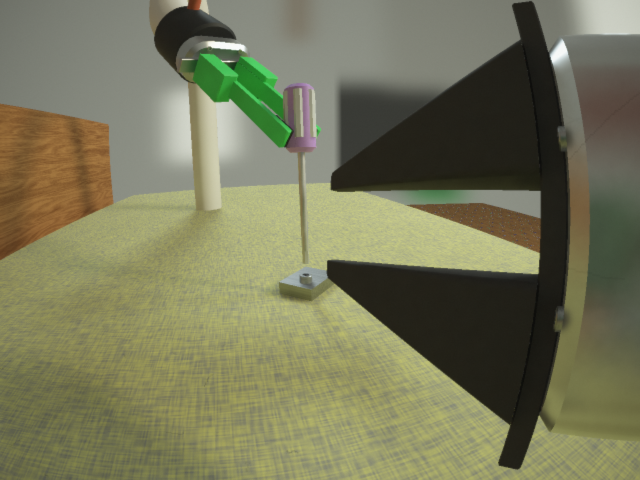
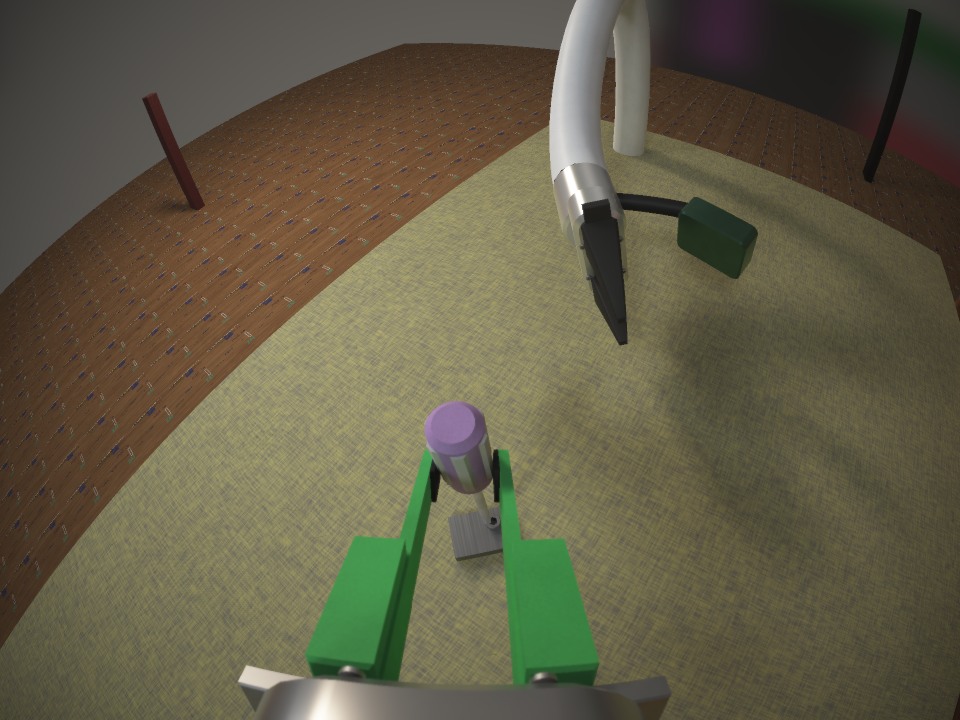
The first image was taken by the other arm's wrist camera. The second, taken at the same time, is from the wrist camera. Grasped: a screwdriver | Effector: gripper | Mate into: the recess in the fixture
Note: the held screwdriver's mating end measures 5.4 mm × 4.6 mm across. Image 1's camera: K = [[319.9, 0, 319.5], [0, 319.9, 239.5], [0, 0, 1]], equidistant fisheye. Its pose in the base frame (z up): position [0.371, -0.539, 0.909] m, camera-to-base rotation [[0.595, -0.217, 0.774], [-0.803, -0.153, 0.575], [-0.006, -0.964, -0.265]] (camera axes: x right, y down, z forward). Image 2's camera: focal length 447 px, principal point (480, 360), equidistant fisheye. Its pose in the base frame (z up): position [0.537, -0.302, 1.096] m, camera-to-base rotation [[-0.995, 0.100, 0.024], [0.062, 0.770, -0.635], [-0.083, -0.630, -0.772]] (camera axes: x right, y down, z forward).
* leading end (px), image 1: (306, 263)
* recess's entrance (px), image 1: (305, 274)
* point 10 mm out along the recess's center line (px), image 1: (305, 262)
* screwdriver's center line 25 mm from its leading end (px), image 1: (304, 230)
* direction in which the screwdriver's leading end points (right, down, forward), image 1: [0.04, 0.98, 0.21]
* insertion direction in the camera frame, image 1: [0.01, 0.96, 0.27]
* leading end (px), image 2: (487, 520)
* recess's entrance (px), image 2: (493, 521)
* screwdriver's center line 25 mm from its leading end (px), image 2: (483, 509)
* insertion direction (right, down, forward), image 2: [0.08, 0.63, 0.77]
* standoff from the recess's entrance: 8 mm
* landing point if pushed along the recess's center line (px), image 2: (488, 524)
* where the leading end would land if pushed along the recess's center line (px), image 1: (306, 272)
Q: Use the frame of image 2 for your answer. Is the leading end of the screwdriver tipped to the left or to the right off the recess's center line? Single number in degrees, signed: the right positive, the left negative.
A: +2
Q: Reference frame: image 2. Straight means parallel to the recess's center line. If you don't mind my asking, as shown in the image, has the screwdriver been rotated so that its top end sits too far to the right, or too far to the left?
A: Its top end sits 2° too far to the left.
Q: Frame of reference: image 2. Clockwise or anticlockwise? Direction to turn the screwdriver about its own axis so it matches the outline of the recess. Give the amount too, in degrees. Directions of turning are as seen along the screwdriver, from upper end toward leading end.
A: Unclear from this view: probably between 5° clockwise and 26° anticlockwise. I'd look again from closer, or from another side.
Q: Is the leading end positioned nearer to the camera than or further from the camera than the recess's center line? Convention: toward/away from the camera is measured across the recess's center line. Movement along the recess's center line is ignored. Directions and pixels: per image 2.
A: nearer
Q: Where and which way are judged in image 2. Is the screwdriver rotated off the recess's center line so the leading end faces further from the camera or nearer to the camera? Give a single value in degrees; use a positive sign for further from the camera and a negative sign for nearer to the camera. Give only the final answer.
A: +3
